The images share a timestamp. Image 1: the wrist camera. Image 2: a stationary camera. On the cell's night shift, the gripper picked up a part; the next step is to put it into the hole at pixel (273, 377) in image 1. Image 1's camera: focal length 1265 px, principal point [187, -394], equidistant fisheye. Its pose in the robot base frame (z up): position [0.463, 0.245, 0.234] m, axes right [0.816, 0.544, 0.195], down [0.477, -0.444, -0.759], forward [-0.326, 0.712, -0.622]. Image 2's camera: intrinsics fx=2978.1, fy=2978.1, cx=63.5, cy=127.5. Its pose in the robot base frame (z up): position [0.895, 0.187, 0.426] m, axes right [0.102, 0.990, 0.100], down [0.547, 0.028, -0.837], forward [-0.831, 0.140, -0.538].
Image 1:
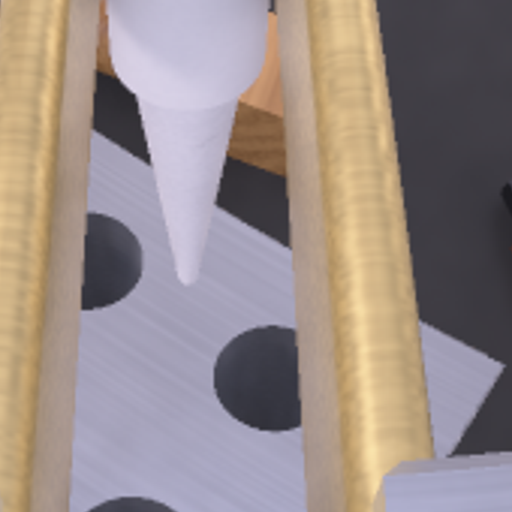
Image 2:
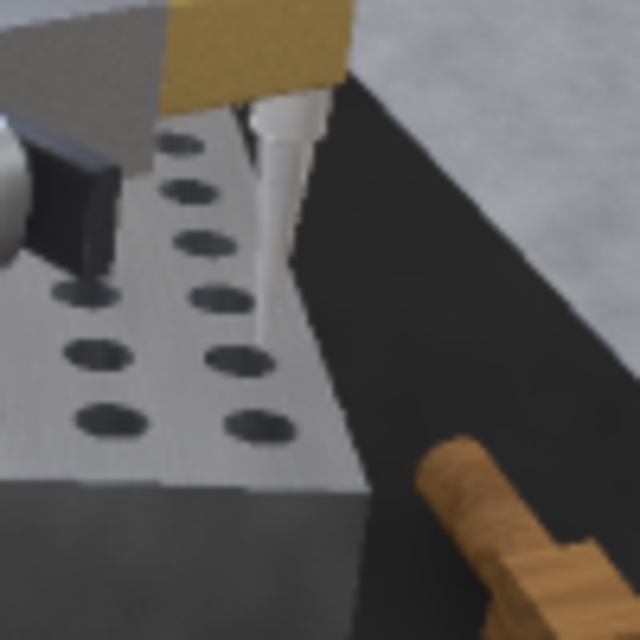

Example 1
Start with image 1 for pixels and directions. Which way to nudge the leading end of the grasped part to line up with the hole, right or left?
right
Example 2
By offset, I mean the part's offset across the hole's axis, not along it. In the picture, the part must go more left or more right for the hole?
More right
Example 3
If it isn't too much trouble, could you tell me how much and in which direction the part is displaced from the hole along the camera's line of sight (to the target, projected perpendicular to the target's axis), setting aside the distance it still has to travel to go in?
7.0 mm away from the camera
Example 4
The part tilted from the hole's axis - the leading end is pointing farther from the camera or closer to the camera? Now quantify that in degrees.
1° closer
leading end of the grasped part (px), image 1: [187, 276]
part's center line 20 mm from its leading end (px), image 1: [187, 186]
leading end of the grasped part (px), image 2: [262, 345]
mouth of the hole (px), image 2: [260, 427]
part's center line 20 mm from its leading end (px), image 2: [274, 246]
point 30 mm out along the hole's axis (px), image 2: [279, 280]
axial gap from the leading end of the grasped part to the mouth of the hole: 0.0103 m
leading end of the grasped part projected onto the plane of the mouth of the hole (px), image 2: [256, 394]
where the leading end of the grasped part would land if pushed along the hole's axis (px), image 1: [184, 313]
